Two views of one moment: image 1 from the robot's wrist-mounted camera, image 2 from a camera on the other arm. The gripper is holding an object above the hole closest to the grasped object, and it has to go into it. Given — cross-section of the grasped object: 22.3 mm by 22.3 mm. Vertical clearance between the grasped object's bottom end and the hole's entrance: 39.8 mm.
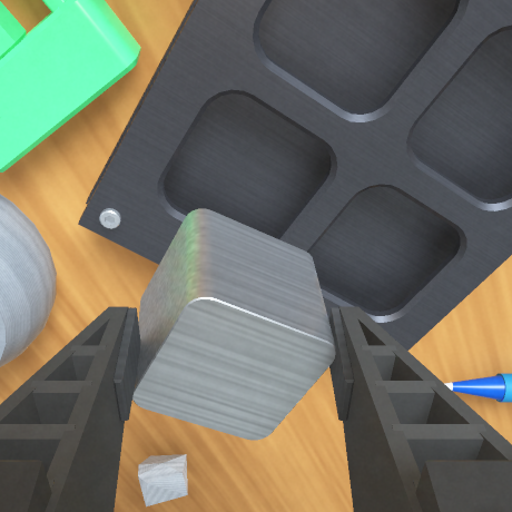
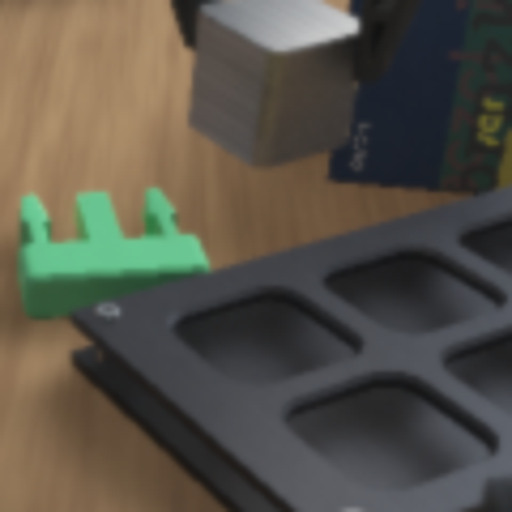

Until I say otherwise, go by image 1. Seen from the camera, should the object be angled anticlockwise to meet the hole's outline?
No
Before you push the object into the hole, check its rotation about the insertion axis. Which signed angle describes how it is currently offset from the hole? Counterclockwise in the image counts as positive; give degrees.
+4°
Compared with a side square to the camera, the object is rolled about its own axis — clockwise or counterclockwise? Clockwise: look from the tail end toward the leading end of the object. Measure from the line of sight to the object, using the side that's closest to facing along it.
clockwise
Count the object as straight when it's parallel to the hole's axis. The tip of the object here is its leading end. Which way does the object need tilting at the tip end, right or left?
Right
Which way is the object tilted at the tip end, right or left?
Left
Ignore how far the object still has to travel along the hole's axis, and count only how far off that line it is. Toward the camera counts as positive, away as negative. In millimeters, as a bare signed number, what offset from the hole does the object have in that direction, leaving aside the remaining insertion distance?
2
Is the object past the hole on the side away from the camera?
No
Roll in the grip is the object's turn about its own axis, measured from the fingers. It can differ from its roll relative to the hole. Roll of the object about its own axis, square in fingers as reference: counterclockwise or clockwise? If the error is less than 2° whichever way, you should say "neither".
clockwise
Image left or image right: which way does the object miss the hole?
Image left
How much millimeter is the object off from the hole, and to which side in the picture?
4 mm to the left
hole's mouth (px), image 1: [246, 180]
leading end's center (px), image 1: [225, 283]
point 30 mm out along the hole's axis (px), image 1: [248, 258]
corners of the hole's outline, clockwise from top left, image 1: [223, 82], [344, 160], [265, 260], [151, 200]
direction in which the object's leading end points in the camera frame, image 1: [-0.05, -0.66, 0.75]
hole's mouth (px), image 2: [264, 332]
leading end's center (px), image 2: [267, 132]
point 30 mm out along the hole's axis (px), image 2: [278, 191]
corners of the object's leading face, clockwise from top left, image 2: [181, 121], [274, 96], [354, 143], [258, 172]
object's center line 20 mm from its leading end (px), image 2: [282, 24]
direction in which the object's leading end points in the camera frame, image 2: [-0.05, 0.75, 0.66]
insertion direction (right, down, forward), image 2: [-0.01, 0.79, 0.62]
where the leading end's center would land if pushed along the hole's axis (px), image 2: [249, 323]
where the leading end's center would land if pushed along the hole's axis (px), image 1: [227, 173]
